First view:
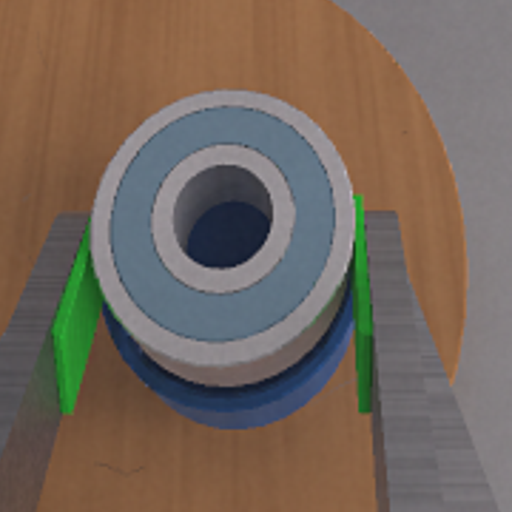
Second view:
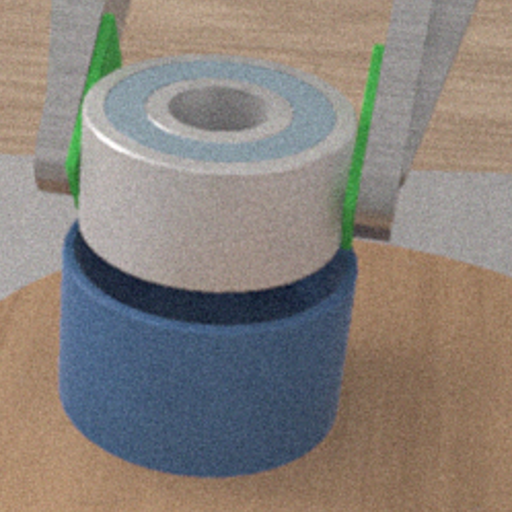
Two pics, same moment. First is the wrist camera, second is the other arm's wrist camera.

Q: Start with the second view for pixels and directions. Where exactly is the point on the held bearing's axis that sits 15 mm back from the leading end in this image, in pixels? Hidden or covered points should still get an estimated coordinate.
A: (218, 120)
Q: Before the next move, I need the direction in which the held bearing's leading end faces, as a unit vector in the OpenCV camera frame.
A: [0.01, 0.83, 0.56]
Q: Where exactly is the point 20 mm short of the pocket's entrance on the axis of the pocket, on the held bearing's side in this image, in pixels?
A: (221, 115)
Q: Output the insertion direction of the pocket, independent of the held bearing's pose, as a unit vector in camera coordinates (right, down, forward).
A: [0.01, 0.83, 0.56]
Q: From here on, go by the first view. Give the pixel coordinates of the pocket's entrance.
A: (231, 255)
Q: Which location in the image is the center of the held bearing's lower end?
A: (231, 247)
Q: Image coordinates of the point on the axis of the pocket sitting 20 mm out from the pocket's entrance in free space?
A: (220, 216)
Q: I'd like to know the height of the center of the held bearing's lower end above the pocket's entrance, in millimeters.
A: 4.3 mm
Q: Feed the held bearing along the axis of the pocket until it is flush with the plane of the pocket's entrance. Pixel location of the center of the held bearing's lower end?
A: (233, 255)
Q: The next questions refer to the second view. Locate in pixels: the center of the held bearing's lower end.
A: (209, 222)
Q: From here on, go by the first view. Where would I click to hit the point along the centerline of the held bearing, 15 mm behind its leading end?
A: (223, 218)
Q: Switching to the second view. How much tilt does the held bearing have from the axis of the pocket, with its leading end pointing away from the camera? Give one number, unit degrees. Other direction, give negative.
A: 0
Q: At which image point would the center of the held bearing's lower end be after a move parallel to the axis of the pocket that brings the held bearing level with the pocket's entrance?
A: (206, 249)
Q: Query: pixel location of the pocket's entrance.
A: (209, 250)
